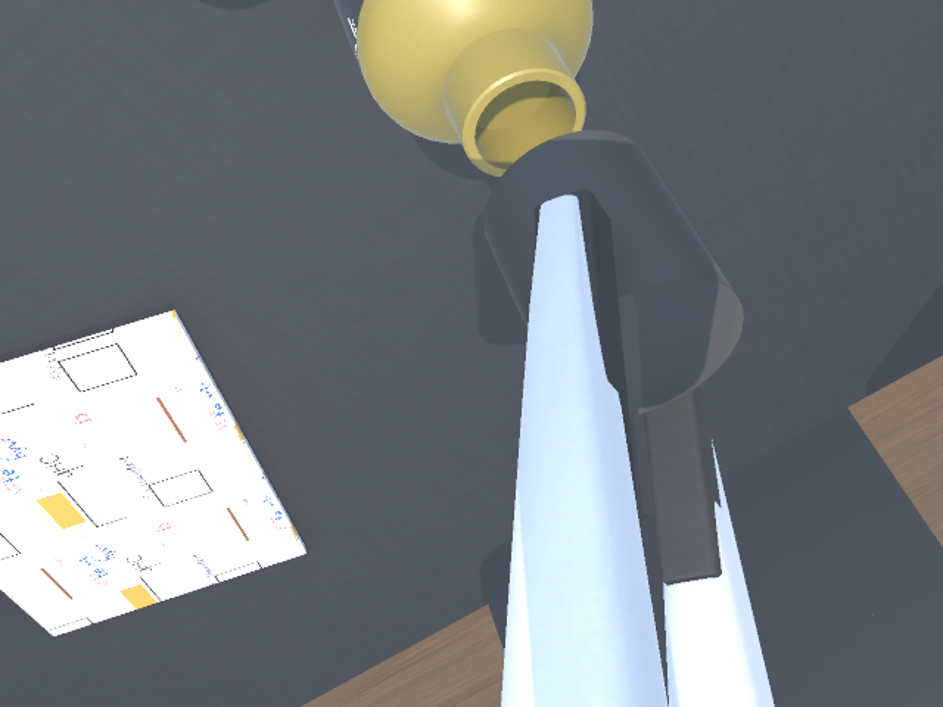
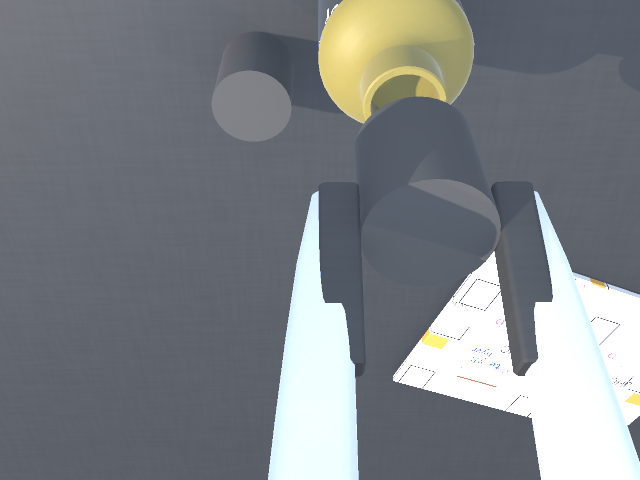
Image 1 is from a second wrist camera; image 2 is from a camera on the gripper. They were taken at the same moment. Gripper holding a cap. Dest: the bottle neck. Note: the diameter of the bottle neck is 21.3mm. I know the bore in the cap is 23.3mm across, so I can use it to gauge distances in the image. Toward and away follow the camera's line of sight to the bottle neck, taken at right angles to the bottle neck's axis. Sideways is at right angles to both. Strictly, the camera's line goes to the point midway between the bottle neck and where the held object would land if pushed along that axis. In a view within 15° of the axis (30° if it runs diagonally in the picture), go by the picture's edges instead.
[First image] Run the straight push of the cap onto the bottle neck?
Yes. It's lined up and straight, so guide it straight on.

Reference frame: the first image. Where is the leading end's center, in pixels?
[567, 203]

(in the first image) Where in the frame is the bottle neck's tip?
[525, 127]

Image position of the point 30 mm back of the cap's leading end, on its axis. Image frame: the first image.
[645, 346]

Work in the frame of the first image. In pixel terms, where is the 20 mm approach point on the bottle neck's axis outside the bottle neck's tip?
[567, 204]

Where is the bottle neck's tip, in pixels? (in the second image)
[405, 106]

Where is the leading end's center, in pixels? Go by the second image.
[413, 148]

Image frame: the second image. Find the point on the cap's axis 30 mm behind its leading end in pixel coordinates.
[429, 232]

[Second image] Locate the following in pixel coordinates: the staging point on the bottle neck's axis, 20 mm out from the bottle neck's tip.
[413, 149]

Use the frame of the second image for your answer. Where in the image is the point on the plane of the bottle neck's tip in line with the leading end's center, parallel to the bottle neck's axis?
[404, 105]

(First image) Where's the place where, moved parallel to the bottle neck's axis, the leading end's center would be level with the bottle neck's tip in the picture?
[526, 126]
